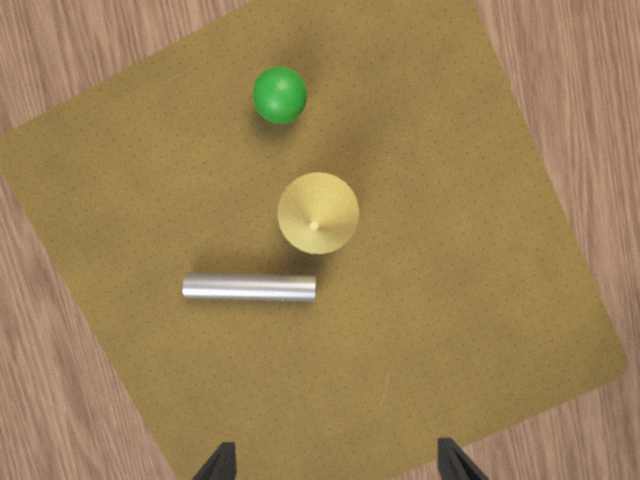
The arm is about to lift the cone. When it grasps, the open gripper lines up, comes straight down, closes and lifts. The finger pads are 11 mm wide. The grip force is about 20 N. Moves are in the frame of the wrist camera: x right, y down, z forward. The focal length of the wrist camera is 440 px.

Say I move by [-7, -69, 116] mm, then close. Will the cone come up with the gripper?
No
